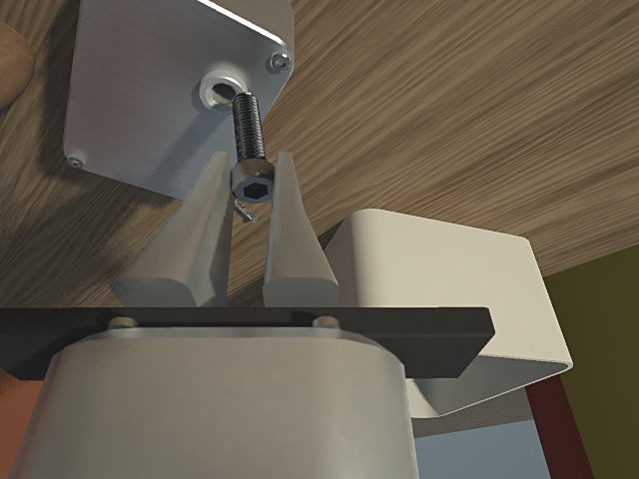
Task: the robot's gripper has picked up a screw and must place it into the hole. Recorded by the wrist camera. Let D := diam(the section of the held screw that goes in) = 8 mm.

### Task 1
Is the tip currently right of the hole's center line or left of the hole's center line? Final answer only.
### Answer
Right
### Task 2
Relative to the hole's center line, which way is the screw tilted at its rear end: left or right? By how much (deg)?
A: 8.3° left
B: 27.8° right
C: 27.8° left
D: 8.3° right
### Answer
D
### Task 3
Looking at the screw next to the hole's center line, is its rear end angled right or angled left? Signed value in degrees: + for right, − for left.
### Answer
8.3
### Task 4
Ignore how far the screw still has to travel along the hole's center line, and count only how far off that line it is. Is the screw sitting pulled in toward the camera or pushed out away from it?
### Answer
Pulled in toward the camera, 5.1 mm.
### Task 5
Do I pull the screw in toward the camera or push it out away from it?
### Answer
Push it out away from the camera, 5.1 mm.
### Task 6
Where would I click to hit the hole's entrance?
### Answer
(223, 97)
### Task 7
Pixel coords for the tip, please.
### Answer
(244, 102)
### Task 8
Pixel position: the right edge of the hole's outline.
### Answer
(236, 99)
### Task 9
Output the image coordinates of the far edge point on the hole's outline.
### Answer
(222, 107)
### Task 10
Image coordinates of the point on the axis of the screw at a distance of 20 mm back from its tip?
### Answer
(250, 150)
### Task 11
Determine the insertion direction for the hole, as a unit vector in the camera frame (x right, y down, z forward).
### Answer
[-0.03, -0.84, 0.54]
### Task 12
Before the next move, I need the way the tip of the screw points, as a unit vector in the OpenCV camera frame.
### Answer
[-0.17, -0.84, 0.51]
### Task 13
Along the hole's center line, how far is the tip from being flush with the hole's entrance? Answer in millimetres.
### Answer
6.5 mm
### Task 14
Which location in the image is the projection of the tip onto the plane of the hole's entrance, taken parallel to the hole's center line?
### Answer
(246, 88)
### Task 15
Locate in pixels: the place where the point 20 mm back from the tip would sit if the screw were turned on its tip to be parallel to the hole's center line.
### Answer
(240, 149)
